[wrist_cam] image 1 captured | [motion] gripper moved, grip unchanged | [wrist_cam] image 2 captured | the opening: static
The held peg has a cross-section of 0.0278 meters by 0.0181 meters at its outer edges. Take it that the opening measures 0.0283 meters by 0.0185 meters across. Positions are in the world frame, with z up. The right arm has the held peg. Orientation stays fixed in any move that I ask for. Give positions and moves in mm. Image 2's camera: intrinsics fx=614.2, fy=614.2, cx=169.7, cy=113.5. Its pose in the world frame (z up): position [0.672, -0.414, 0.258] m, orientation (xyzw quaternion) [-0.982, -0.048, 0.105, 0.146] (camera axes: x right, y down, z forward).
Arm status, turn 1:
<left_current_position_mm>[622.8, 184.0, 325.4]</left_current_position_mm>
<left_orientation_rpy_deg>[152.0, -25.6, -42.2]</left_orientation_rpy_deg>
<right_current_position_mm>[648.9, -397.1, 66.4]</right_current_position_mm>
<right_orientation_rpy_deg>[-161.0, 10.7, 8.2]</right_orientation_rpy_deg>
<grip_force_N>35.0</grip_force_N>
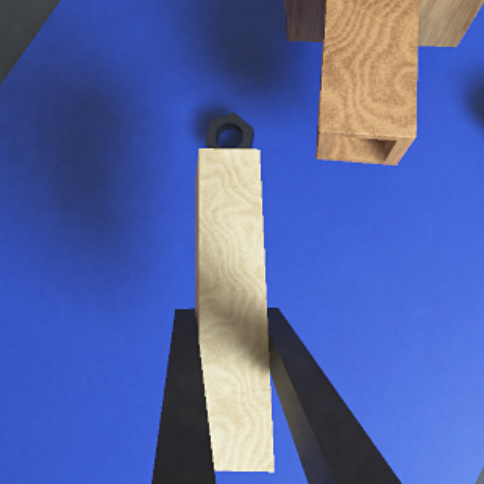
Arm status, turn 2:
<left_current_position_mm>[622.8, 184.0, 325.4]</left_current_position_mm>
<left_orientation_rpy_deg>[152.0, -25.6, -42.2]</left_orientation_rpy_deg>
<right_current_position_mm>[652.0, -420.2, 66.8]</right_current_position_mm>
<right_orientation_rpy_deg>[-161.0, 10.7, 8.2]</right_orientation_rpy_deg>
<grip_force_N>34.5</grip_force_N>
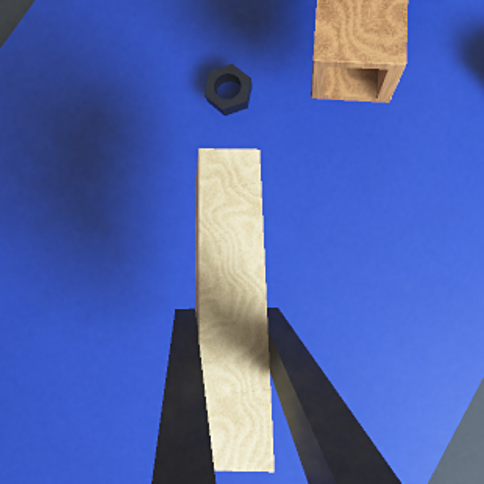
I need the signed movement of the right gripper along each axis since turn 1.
[3.1, -23.1, 0.4]
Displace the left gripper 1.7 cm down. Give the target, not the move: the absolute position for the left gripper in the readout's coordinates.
[622.8, 184.0, 308.4]
